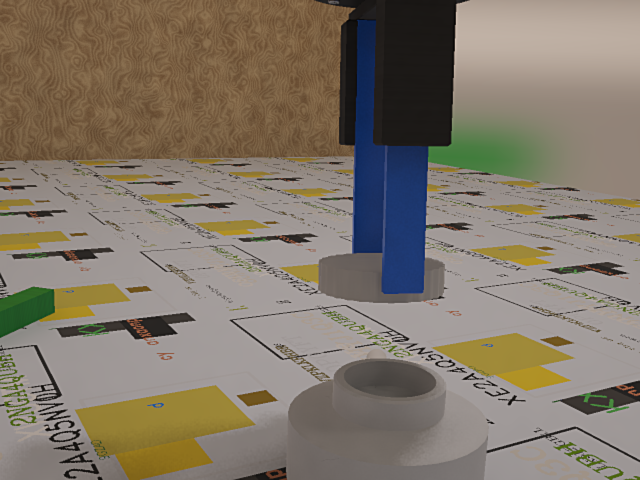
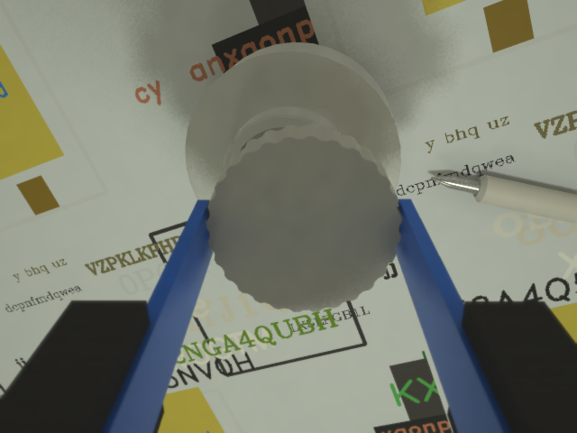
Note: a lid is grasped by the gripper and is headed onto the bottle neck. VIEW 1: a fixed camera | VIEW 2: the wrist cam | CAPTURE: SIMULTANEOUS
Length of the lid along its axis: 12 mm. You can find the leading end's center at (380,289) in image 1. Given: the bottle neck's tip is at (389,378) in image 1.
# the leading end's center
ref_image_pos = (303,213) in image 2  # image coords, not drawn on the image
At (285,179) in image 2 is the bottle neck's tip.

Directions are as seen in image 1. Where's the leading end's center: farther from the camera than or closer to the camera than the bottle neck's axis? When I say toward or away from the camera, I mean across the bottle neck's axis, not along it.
Farther

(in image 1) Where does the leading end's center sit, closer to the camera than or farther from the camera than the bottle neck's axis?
Farther

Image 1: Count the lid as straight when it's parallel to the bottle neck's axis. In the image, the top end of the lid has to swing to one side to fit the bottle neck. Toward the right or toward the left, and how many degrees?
Toward the right, 2°

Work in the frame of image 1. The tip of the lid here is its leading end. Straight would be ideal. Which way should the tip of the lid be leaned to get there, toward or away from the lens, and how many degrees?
Away from the lens, 4°
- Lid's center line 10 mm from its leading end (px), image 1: (381,266)
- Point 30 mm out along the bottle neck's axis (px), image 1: (394,310)
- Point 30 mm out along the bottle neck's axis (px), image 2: (274,214)
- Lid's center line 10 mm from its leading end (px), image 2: (303,228)
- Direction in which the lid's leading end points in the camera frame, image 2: [0.03, -0.42, 0.91]
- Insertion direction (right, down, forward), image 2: [0.12, -0.43, 0.90]
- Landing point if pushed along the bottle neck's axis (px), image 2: (311,170)
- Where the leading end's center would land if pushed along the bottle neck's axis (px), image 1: (375,369)

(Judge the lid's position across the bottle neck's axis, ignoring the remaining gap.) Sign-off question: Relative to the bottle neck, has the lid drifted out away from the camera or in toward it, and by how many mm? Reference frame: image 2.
In toward the camera, 6.1 mm
